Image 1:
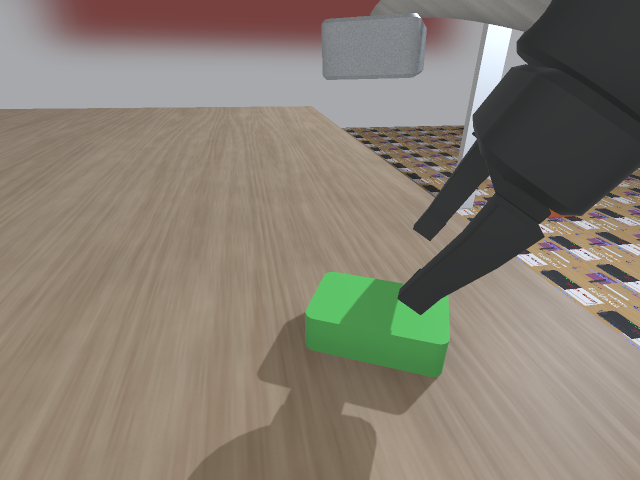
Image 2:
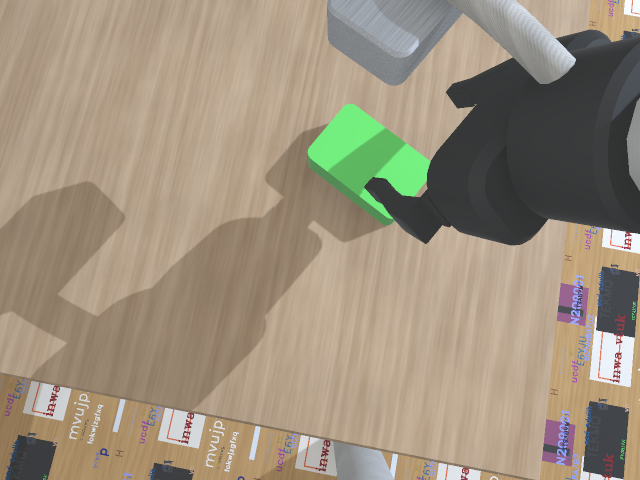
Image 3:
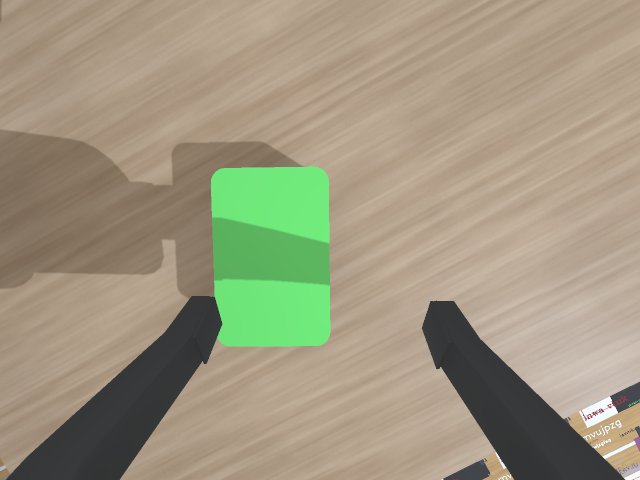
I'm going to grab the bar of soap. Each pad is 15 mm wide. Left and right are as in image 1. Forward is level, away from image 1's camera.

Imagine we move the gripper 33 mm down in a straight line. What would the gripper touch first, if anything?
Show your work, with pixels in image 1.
Path of the gripper's tip: [417, 261] to [410, 305]
Height above the table: 42 mm to 9 mm
After 16 mm, a finger hits the bar of soap at [417, 331].
Answer: The bar of soap
